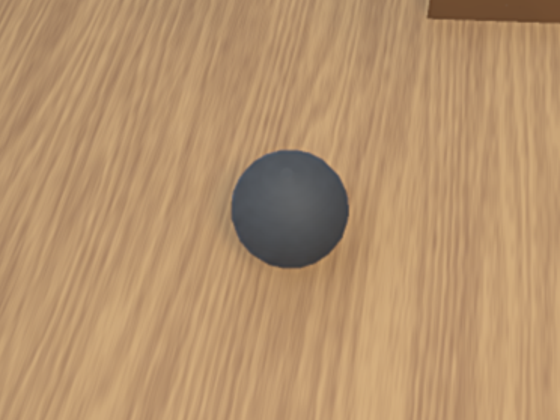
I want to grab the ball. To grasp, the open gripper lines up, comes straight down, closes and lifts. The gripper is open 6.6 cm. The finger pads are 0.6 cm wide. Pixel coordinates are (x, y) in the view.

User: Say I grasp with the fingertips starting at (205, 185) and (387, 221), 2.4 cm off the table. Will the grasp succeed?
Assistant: Yes
